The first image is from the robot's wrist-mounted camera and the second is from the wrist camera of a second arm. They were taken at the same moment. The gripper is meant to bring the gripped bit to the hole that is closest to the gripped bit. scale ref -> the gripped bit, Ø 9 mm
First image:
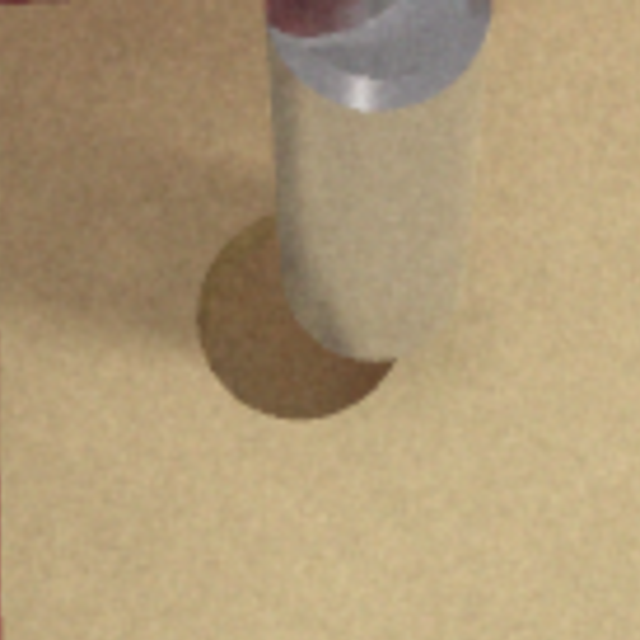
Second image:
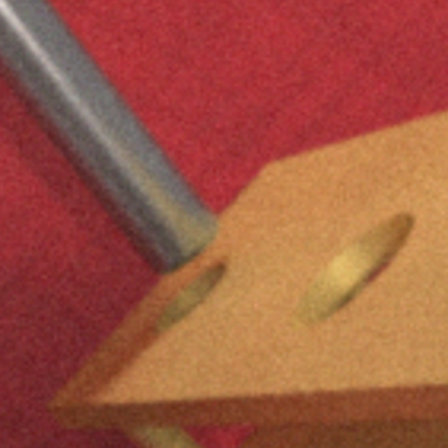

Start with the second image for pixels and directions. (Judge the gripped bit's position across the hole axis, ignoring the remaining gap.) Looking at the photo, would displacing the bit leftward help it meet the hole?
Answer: Yes
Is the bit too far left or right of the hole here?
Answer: right
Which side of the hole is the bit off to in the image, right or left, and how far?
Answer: Right, 3.4 mm
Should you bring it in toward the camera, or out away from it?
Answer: In toward the camera
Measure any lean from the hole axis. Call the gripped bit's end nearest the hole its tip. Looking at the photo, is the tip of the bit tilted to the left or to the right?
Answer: To the left.
